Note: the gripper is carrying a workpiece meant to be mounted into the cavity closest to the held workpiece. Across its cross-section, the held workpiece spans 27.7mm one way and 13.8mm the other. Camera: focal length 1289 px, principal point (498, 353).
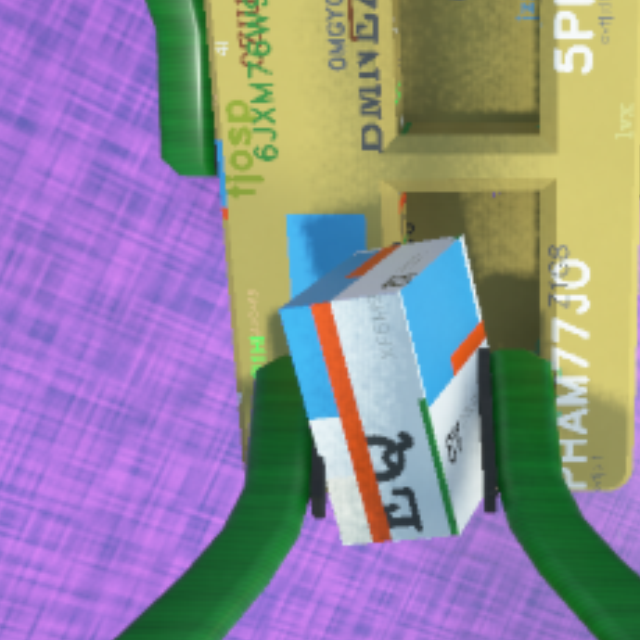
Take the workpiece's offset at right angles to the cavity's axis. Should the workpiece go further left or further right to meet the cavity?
right
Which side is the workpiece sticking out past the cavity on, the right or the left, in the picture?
left
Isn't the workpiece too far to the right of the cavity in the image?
No
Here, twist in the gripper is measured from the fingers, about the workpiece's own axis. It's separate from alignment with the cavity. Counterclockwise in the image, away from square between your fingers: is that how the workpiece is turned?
Yes
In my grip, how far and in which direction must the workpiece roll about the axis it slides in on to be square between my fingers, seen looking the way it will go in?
12.0° clockwise
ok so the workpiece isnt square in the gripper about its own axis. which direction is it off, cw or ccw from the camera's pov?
ccw
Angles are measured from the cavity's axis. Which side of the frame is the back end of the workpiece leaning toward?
Left
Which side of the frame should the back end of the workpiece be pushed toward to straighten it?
Right
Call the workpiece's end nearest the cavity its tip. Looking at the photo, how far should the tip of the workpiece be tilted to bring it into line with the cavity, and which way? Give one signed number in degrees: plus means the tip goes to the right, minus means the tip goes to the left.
-13.2°
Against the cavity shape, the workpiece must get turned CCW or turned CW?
CW
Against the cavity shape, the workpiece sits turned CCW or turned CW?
CCW
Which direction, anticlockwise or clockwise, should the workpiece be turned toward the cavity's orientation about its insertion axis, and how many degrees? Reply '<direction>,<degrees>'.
clockwise,12.0
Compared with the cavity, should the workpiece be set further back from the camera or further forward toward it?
Further forward
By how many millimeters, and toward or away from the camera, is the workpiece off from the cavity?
4 mm away from the camera.
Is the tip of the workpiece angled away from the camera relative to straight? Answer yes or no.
no
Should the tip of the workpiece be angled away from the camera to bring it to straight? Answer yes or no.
yes
